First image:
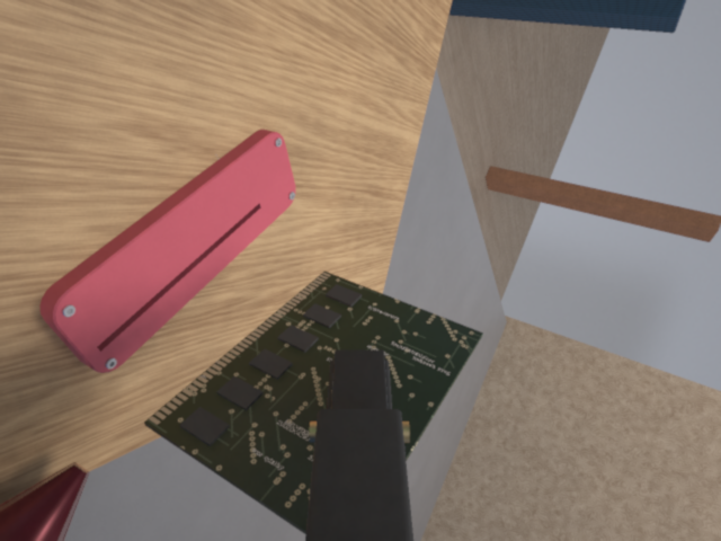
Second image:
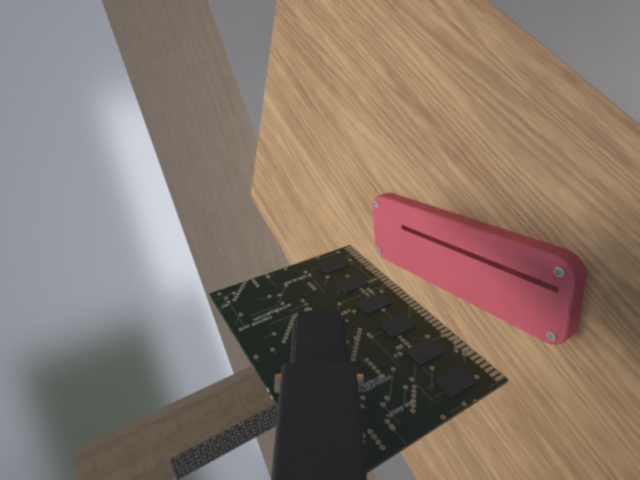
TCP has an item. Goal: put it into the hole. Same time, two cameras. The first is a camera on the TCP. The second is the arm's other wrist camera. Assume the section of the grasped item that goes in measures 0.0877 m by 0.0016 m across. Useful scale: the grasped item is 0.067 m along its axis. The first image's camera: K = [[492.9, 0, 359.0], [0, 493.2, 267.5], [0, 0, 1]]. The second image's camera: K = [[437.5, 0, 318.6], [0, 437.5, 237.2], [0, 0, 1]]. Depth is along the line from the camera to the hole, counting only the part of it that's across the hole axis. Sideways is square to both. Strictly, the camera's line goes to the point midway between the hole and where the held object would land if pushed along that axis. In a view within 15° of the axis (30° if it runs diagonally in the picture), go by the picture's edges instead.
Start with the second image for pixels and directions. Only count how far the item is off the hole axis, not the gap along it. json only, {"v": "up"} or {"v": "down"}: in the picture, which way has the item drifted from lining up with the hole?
{"v": "down"}
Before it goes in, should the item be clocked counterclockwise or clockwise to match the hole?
counterclockwise
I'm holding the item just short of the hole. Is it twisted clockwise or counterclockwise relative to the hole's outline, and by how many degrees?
Clockwise, 12 degrees.
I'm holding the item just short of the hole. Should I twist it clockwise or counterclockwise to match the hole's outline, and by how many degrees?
Counterclockwise, 12 degrees.
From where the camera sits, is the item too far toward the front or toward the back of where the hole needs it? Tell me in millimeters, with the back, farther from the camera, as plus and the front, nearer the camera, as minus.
-11.2 mm
